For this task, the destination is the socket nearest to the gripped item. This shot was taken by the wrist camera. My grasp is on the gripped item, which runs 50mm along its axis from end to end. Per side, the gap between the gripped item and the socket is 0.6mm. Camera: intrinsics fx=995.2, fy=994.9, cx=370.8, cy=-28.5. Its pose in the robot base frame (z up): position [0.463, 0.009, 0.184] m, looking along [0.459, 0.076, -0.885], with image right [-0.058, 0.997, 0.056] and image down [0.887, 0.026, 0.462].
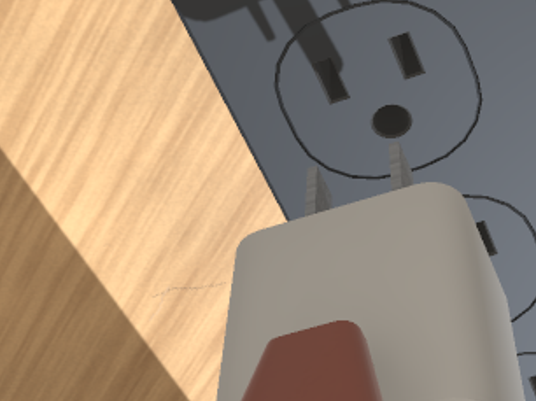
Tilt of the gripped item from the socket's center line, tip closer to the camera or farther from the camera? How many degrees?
closer, 1°

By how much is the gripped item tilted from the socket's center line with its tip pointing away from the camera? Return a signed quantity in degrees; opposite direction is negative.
-1

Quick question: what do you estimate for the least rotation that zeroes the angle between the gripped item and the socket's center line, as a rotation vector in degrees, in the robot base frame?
[-2, -2, 0]

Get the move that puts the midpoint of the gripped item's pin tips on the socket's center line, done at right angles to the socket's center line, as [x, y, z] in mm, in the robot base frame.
[-8.0, 1.6, 0.0]

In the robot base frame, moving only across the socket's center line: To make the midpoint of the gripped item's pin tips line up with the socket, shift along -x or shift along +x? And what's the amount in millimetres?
-x, 8 mm

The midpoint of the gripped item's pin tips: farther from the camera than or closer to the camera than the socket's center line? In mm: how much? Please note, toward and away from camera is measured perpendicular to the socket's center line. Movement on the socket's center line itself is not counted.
farther, 8 mm

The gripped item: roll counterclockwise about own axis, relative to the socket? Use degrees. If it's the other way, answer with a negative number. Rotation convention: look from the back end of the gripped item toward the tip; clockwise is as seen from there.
0

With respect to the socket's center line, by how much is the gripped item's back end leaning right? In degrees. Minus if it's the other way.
-2

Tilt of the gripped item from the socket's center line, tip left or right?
right

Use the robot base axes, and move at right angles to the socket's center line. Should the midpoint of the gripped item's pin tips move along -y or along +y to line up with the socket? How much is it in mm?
+y, 2 mm
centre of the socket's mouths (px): [379, 93]
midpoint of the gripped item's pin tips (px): [371, 193]
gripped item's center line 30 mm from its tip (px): [377, 358]
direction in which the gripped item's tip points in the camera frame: [-0.02, -0.49, 0.87]
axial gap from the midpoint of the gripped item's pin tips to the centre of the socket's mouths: 15 mm
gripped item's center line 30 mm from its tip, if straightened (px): [385, 353]
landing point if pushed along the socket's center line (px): [366, 133]
